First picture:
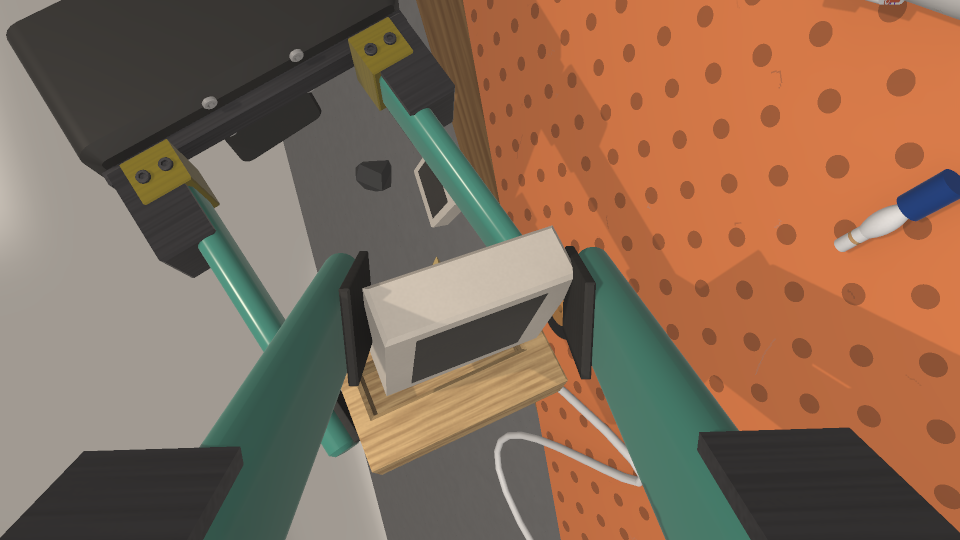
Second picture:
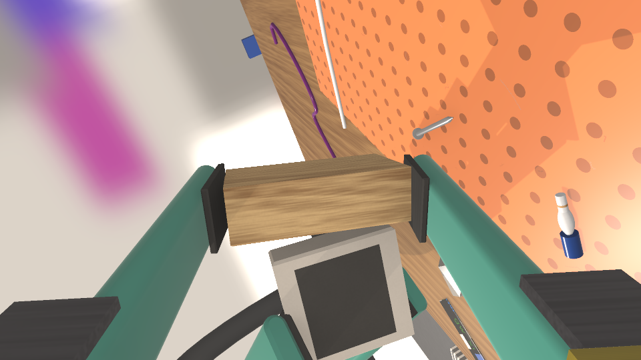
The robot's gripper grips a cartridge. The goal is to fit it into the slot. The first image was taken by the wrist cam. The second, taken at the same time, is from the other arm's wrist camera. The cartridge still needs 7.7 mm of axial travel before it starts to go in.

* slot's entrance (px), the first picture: (438, 357)
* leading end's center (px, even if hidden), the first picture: (454, 344)
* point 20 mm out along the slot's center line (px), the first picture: (434, 341)
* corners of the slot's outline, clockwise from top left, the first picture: (354, 366), (499, 303), (521, 347), (373, 415)
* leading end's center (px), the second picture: (329, 238)
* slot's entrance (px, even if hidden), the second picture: (314, 221)
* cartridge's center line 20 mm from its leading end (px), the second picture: (340, 283)
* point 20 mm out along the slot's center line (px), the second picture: (318, 269)
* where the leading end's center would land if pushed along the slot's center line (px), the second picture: (328, 219)
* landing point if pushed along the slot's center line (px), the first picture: (455, 350)
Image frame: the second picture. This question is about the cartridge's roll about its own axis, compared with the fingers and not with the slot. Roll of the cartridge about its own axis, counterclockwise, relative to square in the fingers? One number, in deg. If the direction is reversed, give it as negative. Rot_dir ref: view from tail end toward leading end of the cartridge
21.7
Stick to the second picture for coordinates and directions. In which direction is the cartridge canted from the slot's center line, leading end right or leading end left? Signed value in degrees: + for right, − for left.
-8.1
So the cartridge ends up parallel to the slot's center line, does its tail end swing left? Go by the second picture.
yes
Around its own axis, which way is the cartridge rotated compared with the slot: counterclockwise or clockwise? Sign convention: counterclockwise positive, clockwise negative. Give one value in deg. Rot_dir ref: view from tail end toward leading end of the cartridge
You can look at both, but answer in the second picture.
-1.4
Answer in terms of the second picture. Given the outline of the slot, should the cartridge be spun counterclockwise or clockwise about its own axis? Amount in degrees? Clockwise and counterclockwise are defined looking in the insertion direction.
1.4° counterclockwise
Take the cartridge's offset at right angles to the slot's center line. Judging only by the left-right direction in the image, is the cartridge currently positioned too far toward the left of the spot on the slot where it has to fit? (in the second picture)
No
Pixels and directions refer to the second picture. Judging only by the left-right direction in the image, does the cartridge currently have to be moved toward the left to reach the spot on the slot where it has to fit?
Yes
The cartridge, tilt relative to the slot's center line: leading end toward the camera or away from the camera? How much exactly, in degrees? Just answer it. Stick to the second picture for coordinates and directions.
1.4° toward
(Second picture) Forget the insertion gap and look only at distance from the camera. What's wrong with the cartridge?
Too far from the camera.
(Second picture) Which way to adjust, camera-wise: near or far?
Near.
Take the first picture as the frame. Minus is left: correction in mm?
-5 mm
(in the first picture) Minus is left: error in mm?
5 mm
